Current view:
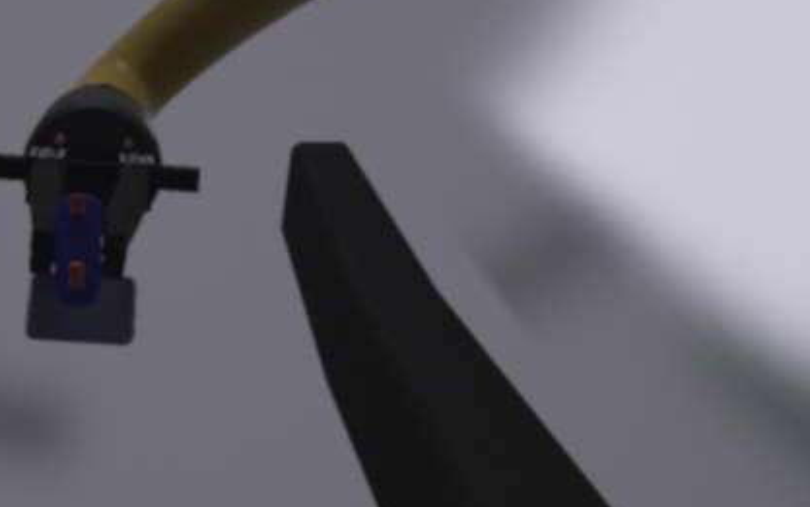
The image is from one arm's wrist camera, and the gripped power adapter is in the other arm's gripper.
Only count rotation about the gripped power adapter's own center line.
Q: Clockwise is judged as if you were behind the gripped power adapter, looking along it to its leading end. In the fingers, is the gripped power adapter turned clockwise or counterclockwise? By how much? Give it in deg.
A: clockwise, 3.4°

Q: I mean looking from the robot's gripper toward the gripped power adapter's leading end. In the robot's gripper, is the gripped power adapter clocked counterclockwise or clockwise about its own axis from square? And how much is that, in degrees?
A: clockwise, 3.4°

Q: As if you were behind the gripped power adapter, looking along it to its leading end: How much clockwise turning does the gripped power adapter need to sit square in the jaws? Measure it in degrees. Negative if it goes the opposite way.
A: -3.4
